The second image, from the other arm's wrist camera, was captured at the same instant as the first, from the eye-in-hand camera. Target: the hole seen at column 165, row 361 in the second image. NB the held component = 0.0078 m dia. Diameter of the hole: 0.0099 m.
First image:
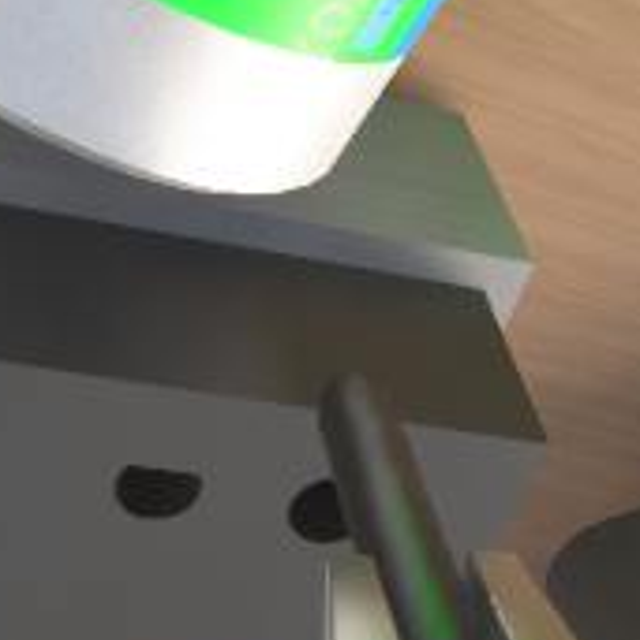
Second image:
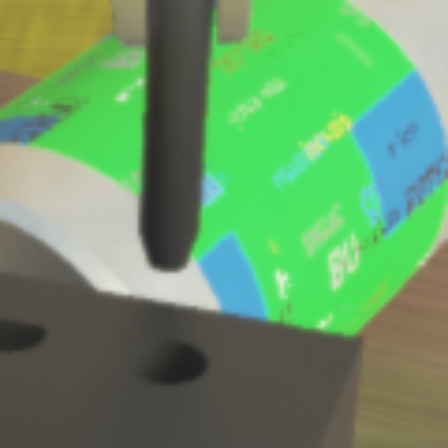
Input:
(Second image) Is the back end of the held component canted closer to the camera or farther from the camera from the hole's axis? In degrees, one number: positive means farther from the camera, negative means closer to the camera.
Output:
5.8
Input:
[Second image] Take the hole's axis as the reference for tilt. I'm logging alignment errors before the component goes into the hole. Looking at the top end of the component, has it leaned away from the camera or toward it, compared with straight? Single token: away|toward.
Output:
away
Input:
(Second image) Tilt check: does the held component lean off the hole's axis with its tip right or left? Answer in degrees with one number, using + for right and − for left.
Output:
0.0
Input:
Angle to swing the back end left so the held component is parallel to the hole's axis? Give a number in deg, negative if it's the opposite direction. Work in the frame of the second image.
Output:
0.0
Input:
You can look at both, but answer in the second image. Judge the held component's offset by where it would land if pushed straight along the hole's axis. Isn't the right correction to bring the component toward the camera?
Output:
Yes
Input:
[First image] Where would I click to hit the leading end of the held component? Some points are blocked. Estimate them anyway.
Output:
(348, 391)
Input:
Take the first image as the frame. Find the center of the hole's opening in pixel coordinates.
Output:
(332, 511)
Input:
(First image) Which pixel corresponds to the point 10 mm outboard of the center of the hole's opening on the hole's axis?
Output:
(348, 577)
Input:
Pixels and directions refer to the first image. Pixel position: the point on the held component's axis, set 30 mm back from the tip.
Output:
(414, 588)
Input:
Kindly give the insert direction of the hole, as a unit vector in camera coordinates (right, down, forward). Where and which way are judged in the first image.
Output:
[-0.13, -0.61, 0.78]
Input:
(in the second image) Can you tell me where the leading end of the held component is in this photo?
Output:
(167, 264)
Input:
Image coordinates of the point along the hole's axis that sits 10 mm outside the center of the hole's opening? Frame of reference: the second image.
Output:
(169, 288)
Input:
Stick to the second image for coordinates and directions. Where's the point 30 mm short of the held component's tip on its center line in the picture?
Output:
(179, 35)
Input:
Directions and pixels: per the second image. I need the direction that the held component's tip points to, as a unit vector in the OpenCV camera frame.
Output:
[0.03, 0.91, 0.40]
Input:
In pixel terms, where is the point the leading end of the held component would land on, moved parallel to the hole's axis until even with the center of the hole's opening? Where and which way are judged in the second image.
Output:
(166, 281)
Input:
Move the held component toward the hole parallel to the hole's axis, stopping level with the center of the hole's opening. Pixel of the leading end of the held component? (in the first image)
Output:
(343, 375)
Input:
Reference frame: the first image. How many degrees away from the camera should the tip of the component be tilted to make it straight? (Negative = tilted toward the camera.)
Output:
-5.6°
